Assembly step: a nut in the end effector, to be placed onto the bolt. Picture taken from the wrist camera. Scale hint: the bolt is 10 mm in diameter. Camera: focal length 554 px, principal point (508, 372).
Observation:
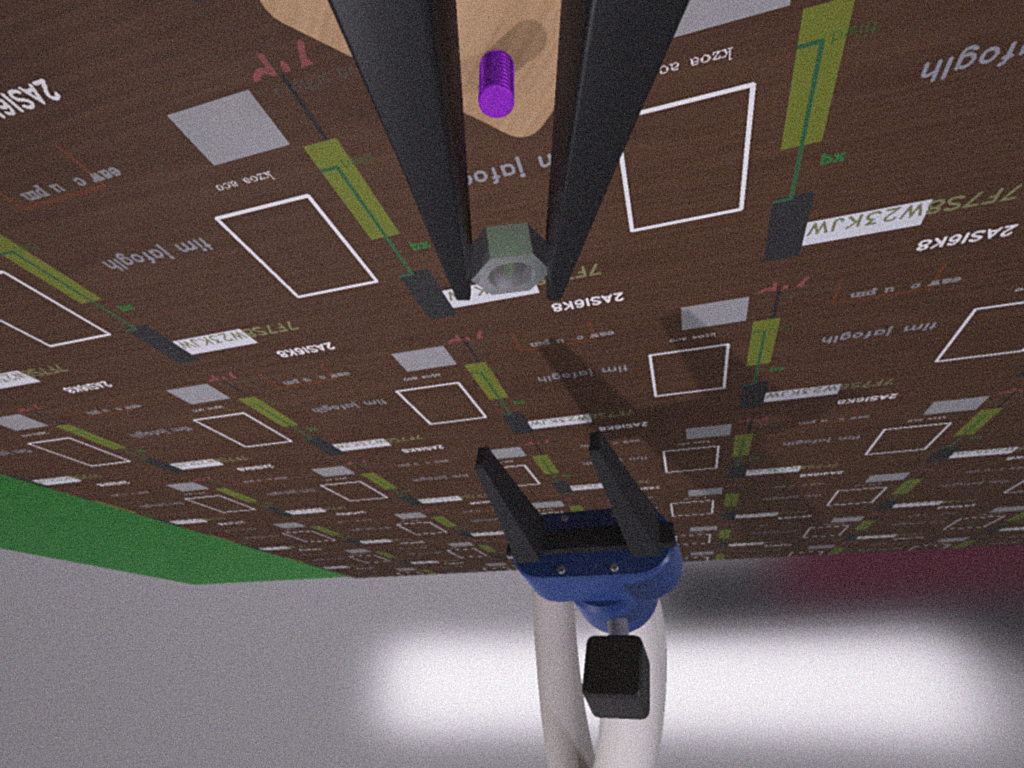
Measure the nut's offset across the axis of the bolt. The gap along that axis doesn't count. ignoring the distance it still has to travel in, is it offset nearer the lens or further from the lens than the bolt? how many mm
further from the lens, 5 mm
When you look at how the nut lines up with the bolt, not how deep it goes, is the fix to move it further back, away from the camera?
No
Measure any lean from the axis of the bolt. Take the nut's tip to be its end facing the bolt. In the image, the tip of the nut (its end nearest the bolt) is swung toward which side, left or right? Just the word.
left
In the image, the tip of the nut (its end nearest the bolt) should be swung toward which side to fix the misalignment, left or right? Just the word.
right
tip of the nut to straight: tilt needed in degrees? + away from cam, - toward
+7.9°
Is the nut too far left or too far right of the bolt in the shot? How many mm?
Right, 3 mm
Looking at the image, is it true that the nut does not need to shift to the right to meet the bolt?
Yes
